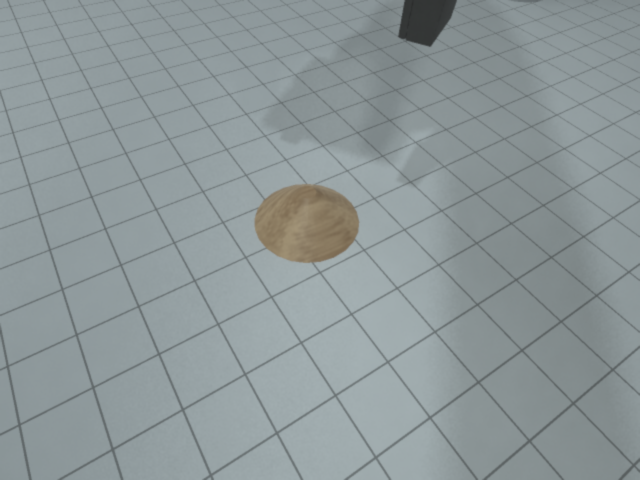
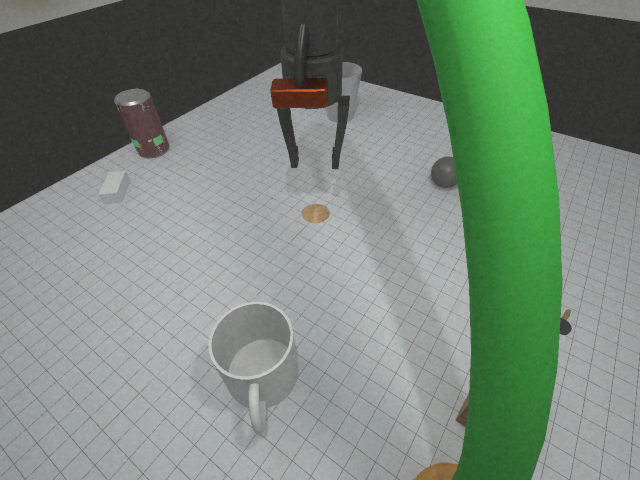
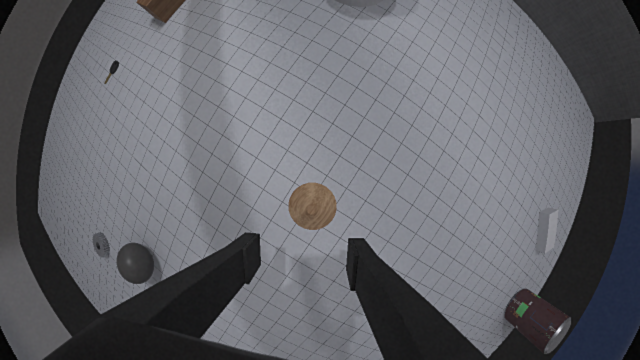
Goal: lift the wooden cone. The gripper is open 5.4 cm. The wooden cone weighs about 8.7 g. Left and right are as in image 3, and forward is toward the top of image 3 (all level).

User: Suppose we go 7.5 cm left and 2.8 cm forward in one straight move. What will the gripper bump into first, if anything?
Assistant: Nothing
